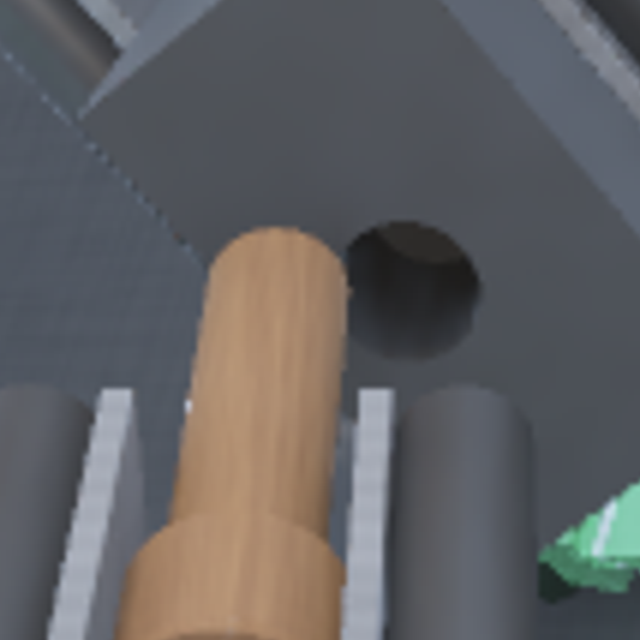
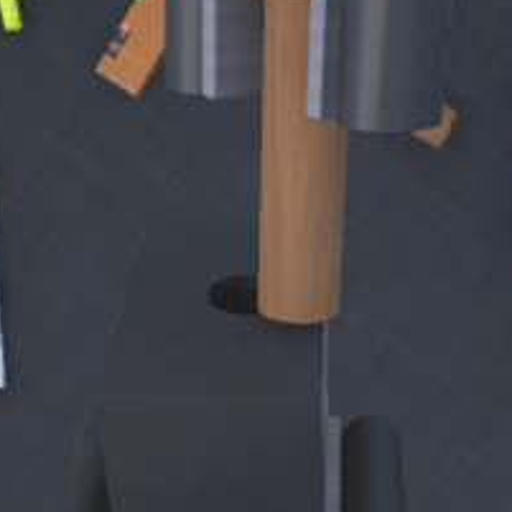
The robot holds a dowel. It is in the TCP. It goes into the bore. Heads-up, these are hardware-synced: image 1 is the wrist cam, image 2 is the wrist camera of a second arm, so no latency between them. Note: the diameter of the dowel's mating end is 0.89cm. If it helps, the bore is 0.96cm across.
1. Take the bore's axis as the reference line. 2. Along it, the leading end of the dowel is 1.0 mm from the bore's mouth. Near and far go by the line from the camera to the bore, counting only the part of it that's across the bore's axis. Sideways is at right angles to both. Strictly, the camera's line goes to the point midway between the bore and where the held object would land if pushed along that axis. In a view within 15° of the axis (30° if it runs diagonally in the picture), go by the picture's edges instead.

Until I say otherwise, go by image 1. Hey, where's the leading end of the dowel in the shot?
x=278, y=289
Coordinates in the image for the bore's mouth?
x=406, y=292
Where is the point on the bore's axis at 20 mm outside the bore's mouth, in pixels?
x=370, y=417
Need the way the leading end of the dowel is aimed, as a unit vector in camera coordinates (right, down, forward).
[-0.05, -0.58, 0.82]
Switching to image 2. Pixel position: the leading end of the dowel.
x=298, y=309
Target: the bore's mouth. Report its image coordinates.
x=248, y=293
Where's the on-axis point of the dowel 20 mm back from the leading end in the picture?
x=305, y=124
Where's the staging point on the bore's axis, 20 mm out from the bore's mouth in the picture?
x=239, y=123
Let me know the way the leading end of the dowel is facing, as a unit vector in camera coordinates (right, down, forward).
[-0.05, 0.89, 0.45]
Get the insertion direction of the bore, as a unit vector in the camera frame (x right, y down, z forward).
[0.00, 0.80, 0.60]
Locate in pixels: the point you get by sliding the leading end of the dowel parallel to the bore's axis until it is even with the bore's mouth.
x=298, y=317
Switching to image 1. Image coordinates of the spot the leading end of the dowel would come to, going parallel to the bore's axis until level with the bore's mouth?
x=280, y=284
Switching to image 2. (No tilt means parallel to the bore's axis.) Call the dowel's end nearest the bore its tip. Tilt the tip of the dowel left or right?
Right
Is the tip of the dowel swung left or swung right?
It's swung left.
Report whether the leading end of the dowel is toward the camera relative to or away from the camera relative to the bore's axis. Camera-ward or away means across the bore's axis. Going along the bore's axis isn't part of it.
Toward
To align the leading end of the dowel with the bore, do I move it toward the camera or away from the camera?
Away
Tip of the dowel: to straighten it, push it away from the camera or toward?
Away
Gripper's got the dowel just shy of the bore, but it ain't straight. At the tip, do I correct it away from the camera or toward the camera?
Away
